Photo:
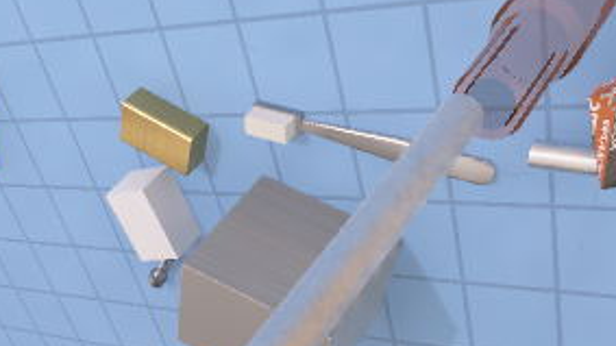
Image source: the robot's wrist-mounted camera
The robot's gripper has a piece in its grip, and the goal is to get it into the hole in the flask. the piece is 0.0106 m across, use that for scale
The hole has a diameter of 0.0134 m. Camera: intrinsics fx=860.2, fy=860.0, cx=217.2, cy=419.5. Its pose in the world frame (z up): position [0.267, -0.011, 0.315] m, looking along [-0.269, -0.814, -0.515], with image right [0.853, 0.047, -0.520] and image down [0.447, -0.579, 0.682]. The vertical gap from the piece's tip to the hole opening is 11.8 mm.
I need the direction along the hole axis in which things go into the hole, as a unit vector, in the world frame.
[0.00, 0.00, -1.00]
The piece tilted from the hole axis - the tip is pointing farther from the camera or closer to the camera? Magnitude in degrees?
0 degrees
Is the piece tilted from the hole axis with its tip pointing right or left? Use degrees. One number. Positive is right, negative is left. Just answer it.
1
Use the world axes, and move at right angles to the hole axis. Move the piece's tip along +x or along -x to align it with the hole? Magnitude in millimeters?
3.1 mm +x
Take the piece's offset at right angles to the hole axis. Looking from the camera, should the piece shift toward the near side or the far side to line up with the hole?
Far side
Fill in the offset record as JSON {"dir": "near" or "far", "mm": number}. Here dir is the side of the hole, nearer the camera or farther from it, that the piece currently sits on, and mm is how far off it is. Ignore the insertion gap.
{"dir": "near", "mm": 1.4}
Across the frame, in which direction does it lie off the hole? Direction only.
left
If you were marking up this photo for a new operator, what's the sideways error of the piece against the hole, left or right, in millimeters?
Left, 3.7 mm
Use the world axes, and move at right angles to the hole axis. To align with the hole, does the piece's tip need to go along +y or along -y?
-y
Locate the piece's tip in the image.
[461, 115]
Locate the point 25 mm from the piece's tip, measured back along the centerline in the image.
[418, 171]
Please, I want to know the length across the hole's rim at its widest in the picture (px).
55
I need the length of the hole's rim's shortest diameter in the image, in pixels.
51
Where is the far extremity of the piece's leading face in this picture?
[449, 131]
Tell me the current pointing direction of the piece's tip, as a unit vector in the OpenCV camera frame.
[0.53, -0.67, 0.52]
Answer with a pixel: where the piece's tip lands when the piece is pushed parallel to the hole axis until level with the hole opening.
[479, 91]
